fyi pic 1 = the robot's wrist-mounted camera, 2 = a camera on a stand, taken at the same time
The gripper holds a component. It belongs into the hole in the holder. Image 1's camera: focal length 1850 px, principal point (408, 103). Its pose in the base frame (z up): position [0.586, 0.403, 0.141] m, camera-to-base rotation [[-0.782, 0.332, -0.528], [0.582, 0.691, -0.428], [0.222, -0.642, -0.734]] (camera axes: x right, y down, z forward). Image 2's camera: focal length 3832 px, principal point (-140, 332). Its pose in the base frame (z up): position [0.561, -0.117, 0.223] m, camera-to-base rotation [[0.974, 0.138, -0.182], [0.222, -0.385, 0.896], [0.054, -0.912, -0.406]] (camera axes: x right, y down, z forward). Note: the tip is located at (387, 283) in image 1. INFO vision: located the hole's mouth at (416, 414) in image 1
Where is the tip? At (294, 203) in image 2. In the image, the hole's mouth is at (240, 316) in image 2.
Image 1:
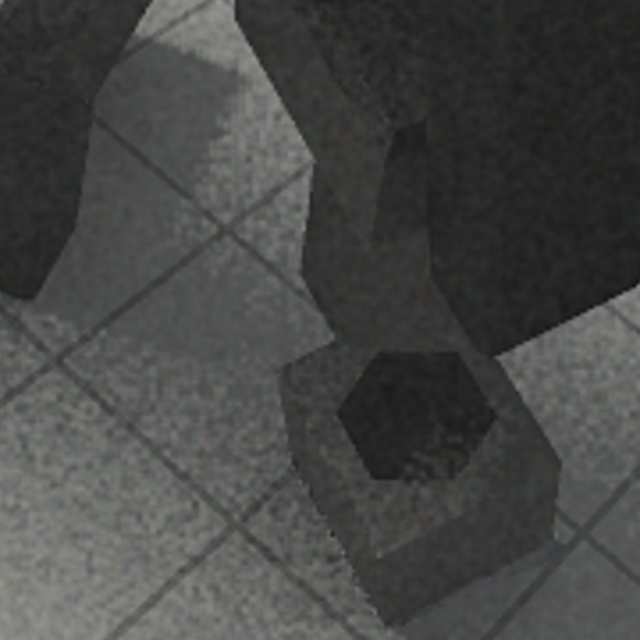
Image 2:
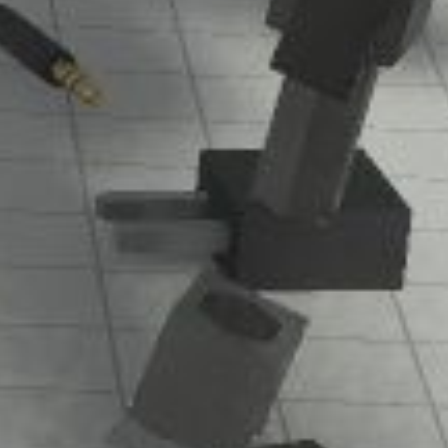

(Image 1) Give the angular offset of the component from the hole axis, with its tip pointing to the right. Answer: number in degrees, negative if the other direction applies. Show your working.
Tip at (387, 283)
20 mm back along its center line: (420, 128)
If it were straight, that would be at (378, 130)
The difference has a component of 42.3 px to the right
At about 16.18 px/mm, that's 42.3 / 16.18 = 2.6 mm
Its back end leans asin(2.6 / 20) = 7° that way, so its tip points to the left
So: -7

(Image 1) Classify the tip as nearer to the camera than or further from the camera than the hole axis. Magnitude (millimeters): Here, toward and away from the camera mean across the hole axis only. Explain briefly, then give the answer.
Image 1: tip at (387, 283), hole at (416, 414)
Image 2: tip at (294, 203), hole at (240, 316)
Let g be the gap along the axis, d the offset away from image 1's camera, and s the offset to the right in image 1
s ≈ -1.7 mm
In image 1 it looks 9.2 mm out along the axis: 0.41 g + 0.91 d + 0.01 s = 9.2
In image 2 it looks 16.5 mm out along the axis: 0.9 g - 0.37 d + 0.23 s = 16.5
Solving: g = 19.3 mm, d = 1.4 mm
So: 1.4 mm further

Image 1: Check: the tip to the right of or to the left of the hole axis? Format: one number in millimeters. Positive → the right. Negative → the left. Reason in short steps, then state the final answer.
Tip at (387, 283), hole at (416, 414)
Gap along the axis ≈ 19.4 mm
Pushed straight in, it lands at (394, 398)
Its miss has a component of 21.4 px to the left
Scale that way ≈ 12.61 px/mm
Offset = 21.4 / 12.61 = 1.7 mm
So: -1.7

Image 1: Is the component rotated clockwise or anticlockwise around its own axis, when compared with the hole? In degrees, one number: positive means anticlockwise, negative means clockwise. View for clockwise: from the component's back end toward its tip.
0

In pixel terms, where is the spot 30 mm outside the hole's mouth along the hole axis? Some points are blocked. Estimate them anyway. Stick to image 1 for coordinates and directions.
(409, 225)

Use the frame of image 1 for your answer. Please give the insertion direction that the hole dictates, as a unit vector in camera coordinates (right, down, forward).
[0.02, 0.55, 0.83]

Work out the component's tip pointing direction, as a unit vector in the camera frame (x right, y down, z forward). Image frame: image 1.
[-0.11, 0.56, 0.82]

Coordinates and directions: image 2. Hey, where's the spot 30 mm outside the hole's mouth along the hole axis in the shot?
(321, 126)

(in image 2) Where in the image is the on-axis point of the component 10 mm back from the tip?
(314, 134)

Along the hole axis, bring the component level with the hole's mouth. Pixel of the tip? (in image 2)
(241, 325)

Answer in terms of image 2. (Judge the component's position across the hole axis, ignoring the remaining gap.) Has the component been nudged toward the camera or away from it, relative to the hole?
Toward it

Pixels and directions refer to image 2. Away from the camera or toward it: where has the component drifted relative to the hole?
Toward it
